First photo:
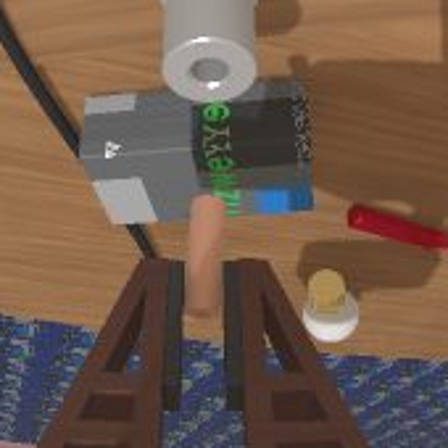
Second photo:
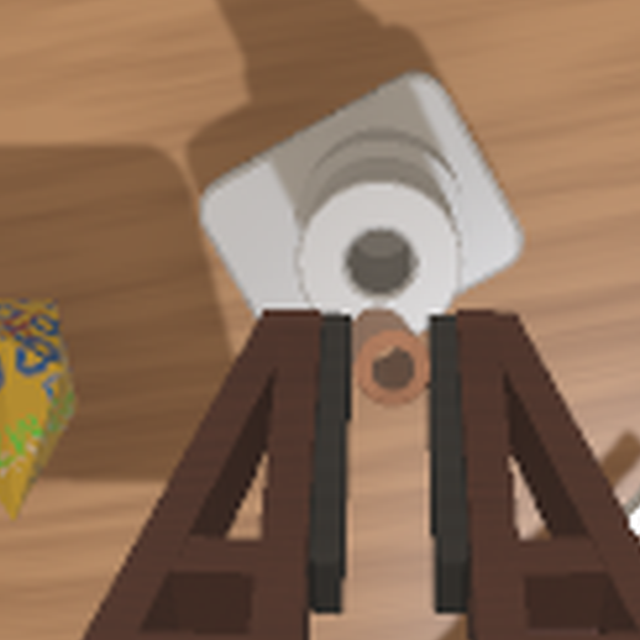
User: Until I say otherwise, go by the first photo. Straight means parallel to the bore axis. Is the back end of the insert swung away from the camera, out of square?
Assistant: Yes

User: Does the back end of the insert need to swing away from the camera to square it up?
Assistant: No

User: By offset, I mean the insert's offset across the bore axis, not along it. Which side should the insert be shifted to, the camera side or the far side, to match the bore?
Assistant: The far side, 1.4 mm.

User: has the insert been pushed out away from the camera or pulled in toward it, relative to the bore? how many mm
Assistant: pulled in toward the camera, 1.4 mm

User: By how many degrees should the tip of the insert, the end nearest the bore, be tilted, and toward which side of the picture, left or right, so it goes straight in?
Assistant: 4° to the left
